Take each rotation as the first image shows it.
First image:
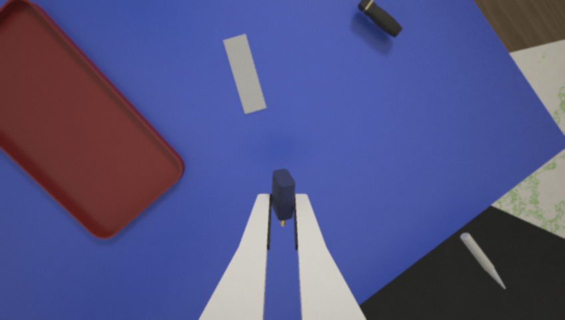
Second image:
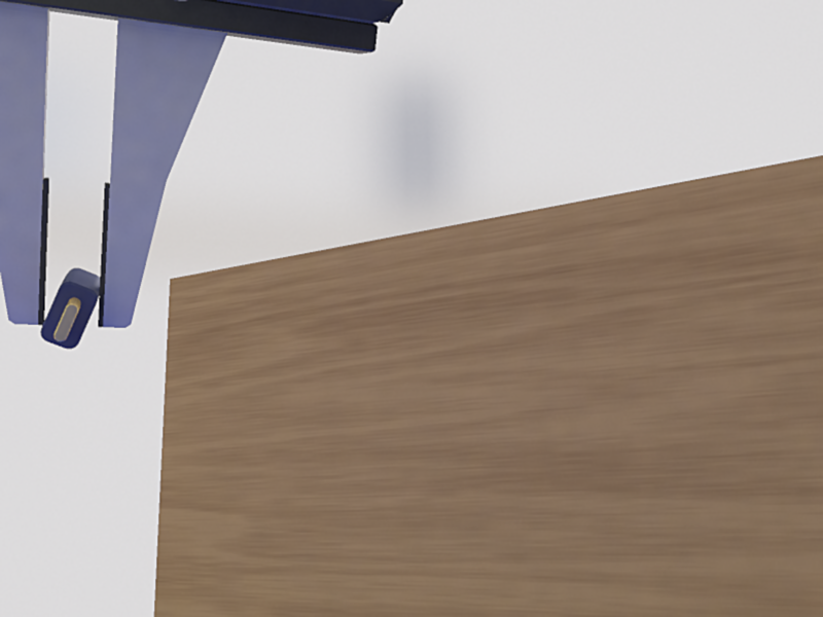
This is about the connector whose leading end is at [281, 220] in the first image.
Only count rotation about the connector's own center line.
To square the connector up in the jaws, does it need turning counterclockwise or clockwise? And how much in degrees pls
Clockwise, 20°
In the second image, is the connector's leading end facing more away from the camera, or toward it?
Toward
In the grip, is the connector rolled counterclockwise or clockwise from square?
Counterclockwise
